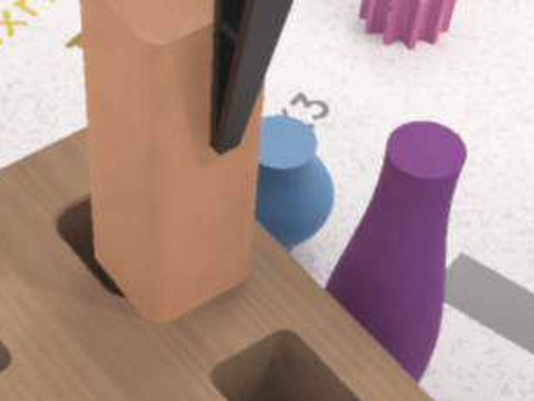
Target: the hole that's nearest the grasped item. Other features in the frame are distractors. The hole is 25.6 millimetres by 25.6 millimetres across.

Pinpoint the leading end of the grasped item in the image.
x=171, y=260
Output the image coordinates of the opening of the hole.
x=137, y=231
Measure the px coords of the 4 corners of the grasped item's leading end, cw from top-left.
x=87, y=248, x=187, y=195, x=256, y=274, x=153, y=330
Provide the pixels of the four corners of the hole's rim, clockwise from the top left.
x=46, y=218, x=152, y=163, x=230, y=244, x=121, y=303
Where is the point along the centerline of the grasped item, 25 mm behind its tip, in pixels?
x=172, y=171
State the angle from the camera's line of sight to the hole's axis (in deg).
41
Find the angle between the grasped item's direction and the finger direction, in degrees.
3
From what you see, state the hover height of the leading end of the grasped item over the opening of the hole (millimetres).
0.8
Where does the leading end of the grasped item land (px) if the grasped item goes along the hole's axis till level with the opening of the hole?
x=170, y=263
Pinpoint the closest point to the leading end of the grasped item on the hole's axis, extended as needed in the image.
x=137, y=228
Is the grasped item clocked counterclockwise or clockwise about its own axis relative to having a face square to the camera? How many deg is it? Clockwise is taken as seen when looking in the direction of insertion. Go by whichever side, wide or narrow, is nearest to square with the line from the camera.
34 degrees counterclockwise
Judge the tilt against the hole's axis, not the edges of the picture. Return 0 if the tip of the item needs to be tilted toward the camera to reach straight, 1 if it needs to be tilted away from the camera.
0
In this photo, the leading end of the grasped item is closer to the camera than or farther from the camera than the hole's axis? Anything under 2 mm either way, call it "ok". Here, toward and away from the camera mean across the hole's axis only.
Closer
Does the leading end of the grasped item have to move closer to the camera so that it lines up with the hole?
No
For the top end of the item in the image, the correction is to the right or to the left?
right
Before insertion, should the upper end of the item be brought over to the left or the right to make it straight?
right
